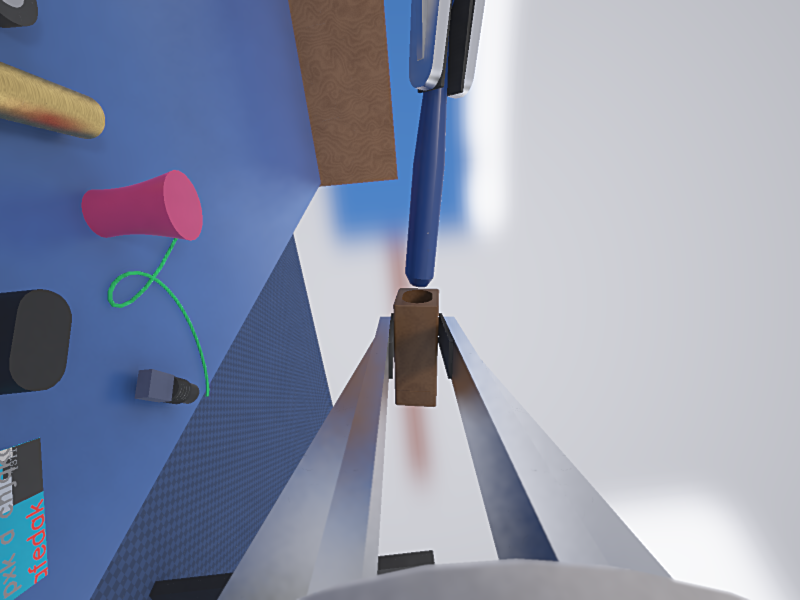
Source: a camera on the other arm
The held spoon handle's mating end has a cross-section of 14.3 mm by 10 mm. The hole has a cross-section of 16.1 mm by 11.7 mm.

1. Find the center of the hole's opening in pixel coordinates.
(417, 296)
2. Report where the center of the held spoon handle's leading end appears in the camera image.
(418, 284)
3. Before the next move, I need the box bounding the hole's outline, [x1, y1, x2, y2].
[402, 289, 432, 303]
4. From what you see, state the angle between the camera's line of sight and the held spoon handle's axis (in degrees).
76 degrees
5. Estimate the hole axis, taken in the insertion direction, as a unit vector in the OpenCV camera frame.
[0.01, 0.94, 0.33]
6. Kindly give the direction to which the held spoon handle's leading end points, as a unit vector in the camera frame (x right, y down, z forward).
[-0.07, 0.95, 0.29]
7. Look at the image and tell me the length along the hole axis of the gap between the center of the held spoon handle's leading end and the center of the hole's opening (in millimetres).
2.7 mm
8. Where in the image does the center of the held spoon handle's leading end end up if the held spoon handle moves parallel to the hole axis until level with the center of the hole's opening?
(418, 291)
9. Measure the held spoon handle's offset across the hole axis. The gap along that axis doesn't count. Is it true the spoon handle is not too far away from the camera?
No
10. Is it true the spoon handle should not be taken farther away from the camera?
Yes
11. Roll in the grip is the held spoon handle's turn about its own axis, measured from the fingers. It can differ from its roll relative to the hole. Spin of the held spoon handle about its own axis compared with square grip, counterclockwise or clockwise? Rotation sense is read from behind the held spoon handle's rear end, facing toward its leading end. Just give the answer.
clockwise
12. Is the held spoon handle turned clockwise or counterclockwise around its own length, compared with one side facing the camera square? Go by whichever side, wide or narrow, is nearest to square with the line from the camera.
counterclockwise
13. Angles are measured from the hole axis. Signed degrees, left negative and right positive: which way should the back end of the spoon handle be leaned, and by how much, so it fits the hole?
-5°
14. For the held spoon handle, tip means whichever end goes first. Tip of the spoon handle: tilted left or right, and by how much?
Left by 5°
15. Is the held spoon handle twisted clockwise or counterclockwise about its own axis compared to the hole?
counterclockwise
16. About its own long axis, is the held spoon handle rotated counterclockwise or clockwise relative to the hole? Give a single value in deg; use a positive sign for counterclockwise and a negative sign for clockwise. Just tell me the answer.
25
